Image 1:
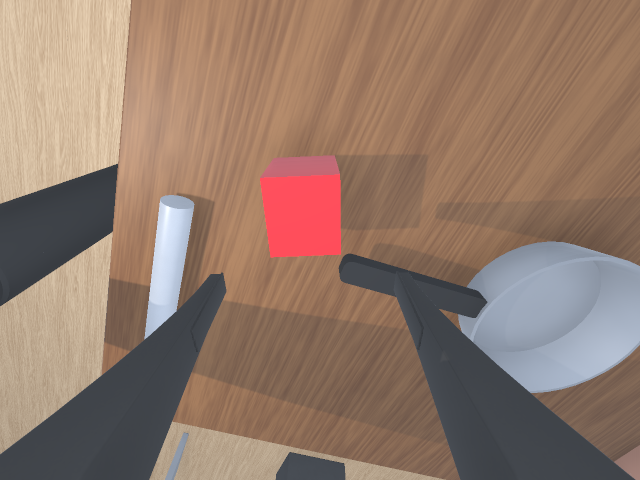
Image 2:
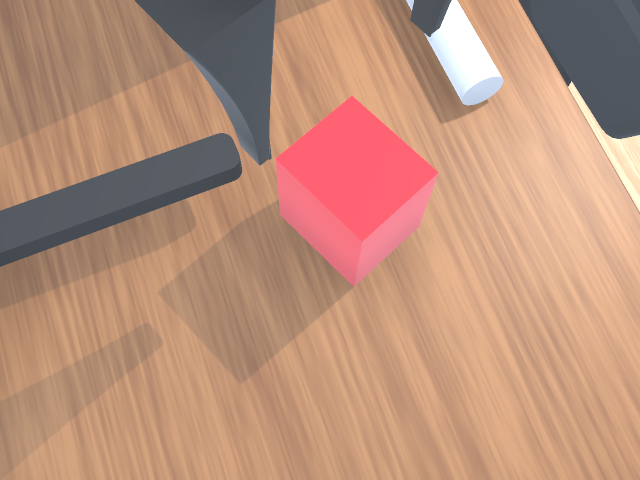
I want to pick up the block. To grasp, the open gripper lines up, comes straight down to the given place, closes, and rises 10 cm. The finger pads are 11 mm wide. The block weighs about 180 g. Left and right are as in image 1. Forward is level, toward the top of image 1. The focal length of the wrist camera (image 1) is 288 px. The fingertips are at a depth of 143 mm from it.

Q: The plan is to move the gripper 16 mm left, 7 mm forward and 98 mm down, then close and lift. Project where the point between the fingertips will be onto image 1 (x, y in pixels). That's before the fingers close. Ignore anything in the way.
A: (293, 202)

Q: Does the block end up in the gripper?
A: Yes

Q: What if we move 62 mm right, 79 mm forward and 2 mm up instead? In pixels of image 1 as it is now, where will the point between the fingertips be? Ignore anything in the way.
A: (475, 106)

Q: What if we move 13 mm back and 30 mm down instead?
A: (311, 269)
